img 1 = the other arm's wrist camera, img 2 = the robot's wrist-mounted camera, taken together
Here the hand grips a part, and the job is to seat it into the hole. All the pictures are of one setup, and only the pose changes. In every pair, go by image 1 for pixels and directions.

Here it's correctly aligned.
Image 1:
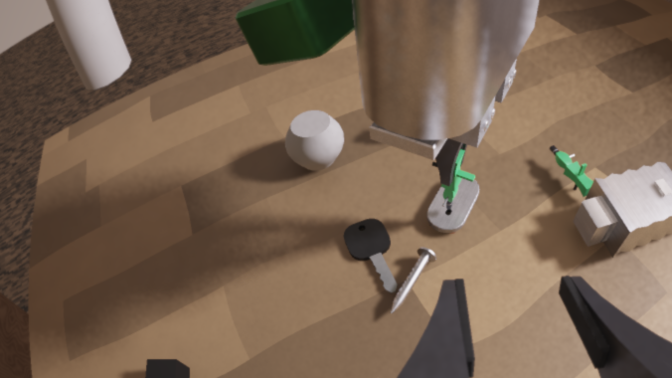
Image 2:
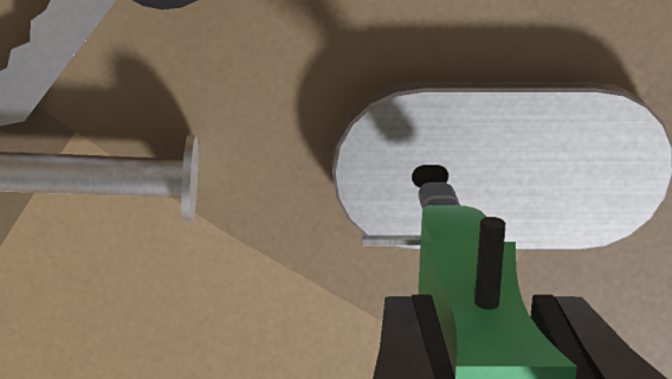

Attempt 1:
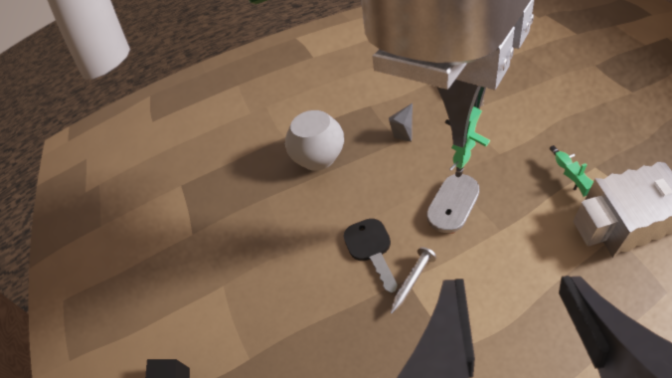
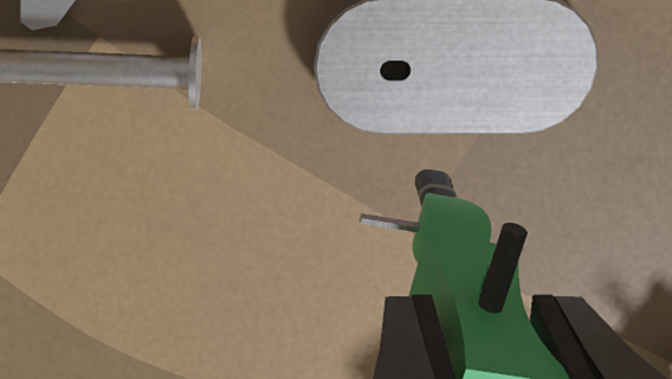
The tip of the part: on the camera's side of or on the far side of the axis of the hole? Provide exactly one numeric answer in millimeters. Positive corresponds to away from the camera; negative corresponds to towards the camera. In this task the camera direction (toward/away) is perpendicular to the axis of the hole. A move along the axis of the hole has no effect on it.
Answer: 0

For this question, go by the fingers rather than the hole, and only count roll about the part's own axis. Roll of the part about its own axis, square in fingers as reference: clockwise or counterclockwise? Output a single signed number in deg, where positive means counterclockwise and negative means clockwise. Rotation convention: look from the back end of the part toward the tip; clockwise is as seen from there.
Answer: -11

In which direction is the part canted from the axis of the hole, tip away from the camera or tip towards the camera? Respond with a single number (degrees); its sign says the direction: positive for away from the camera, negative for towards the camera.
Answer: 0
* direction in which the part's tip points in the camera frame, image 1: [-0.06, 0.63, 0.78]

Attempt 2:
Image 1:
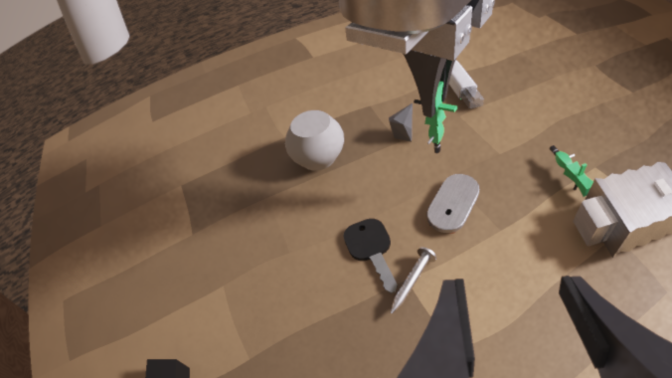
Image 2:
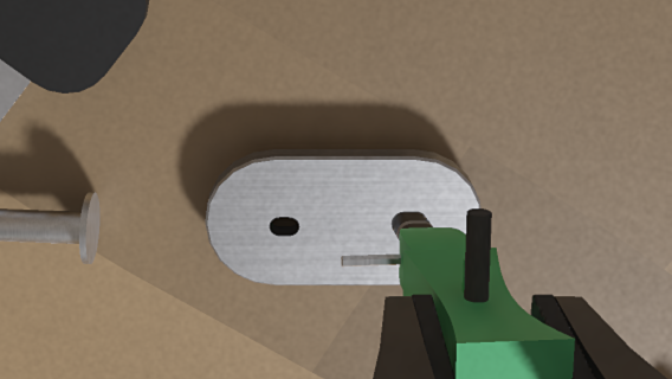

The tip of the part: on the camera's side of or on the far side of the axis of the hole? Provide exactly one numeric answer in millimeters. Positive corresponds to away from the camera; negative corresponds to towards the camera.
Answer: 20

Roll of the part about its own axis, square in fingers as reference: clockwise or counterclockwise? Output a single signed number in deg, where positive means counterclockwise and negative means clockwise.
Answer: 0

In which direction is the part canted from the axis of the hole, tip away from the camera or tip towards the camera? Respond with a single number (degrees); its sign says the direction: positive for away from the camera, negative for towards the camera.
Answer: -7
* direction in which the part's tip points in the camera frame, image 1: [0.07, 0.73, 0.68]
